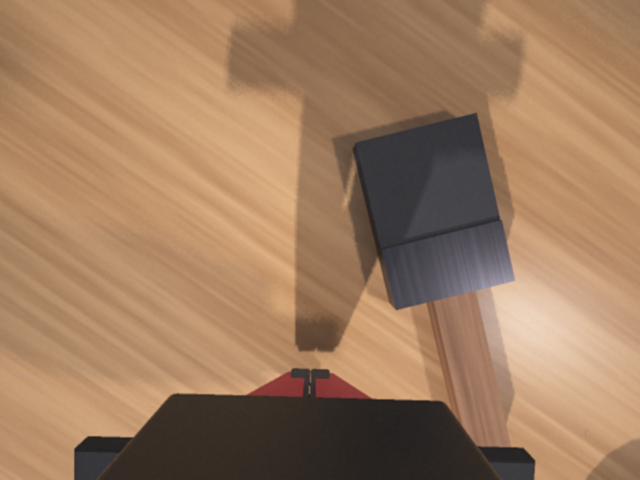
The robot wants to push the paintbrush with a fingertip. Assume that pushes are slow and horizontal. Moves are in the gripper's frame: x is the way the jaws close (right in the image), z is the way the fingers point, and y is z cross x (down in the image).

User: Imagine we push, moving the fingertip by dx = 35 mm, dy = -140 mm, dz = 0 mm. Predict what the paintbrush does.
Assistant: It slides, and turns clockwise by about 15° (seen from above).
